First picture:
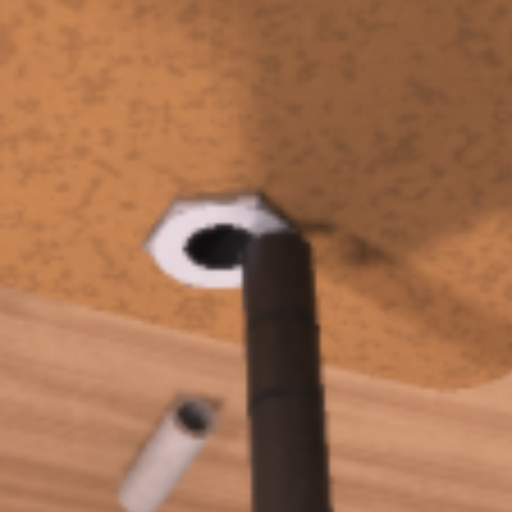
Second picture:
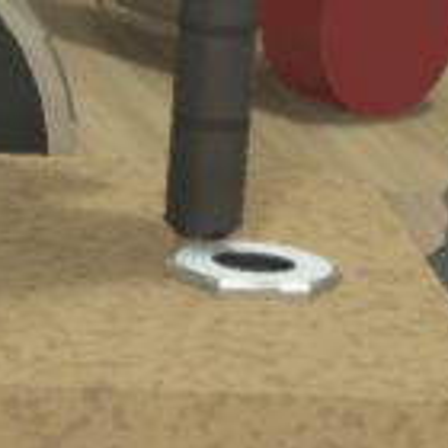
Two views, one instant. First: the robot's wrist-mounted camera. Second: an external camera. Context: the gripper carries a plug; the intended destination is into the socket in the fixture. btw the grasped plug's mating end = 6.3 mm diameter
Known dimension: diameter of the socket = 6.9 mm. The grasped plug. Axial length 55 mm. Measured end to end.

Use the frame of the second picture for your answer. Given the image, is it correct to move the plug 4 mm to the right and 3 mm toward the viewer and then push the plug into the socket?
Yes. It's already straight, so go ahead.
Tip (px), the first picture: x=276, y=245
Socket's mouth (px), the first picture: x=222, y=247
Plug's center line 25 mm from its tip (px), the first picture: x=291, y=496
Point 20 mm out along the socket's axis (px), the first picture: x=229, y=441
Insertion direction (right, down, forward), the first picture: [-0.01, -0.74, 0.68]
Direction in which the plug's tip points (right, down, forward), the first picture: [-0.01, -0.74, 0.68]
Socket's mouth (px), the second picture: x=253, y=262
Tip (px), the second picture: x=202, y=233
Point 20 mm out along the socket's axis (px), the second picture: x=273, y=13
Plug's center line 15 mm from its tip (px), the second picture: x=216, y=48
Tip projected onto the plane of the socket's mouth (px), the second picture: x=201, y=249
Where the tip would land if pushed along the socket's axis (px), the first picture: x=275, y=233

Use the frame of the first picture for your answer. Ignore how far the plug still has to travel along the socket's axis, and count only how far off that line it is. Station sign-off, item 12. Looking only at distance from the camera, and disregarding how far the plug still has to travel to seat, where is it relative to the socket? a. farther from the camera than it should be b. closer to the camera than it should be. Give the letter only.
b

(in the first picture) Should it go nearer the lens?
No

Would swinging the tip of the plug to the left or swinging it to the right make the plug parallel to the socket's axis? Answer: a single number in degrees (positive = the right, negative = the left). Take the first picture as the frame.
0
